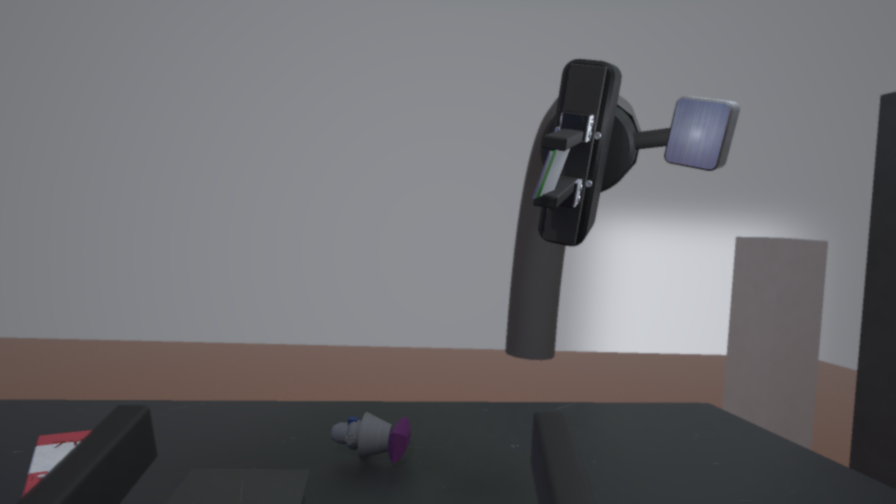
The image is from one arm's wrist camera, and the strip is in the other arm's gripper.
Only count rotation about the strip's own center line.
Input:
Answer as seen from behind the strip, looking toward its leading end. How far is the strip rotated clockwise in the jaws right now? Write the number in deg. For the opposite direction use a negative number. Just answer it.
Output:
-12
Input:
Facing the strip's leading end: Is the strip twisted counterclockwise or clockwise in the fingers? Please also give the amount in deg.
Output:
clockwise, 12°
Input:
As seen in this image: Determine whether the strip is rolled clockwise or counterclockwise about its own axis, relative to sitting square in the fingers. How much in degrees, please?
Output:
clockwise, 12°
